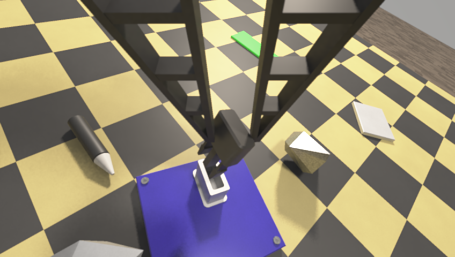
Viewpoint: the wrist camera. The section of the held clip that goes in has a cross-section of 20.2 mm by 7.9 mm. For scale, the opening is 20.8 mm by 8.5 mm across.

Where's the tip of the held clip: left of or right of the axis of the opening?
Left

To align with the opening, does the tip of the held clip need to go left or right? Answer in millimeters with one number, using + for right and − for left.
+5

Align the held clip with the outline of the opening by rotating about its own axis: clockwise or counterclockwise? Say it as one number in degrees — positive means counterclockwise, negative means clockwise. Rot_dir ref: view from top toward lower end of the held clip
-6.5

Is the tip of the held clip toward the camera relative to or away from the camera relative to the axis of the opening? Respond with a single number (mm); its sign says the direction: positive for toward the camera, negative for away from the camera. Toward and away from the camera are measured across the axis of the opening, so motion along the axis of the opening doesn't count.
+4
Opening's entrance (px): [213, 174]

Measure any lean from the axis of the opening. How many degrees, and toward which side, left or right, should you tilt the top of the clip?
12.8 degrees, left

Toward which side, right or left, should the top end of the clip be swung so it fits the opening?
left

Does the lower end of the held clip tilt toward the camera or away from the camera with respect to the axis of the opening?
Toward

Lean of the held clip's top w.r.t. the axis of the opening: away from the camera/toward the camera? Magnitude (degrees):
Away, 9.1°
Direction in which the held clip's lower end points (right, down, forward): [-0.46, 0.61, 0.64]
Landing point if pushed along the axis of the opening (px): [205, 176]
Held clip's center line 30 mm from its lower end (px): [232, 133]

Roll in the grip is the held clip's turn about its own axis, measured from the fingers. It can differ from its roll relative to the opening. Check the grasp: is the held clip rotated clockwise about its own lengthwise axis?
No
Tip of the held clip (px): [208, 163]

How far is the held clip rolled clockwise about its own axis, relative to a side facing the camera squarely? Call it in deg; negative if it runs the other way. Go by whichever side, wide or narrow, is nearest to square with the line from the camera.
+30.9
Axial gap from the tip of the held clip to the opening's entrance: 18 mm
